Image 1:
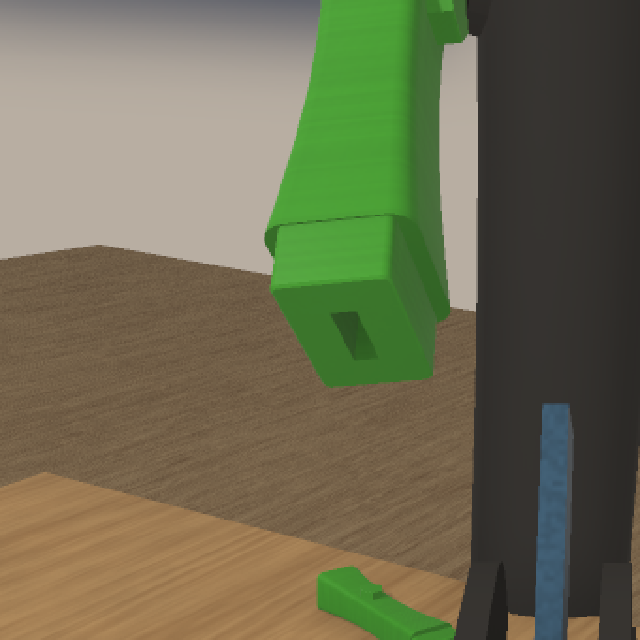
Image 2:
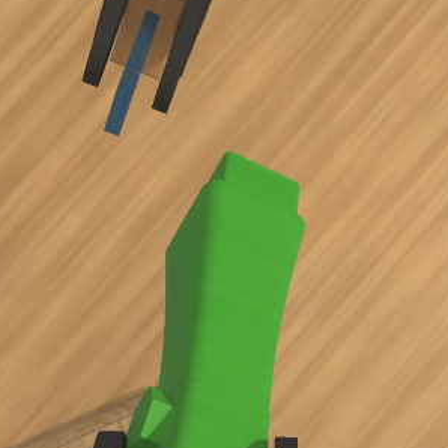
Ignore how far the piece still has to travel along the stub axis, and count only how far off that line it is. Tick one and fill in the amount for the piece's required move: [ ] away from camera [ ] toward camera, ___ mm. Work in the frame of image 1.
Toward camera, 7 mm
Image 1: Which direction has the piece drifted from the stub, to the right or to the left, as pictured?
It has drifted to the left.
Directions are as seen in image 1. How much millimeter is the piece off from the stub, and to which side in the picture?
23 mm to the left
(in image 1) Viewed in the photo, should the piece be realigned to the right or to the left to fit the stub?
Right
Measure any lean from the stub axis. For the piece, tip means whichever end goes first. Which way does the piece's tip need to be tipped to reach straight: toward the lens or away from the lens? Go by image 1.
Away from the lens, by 10°.
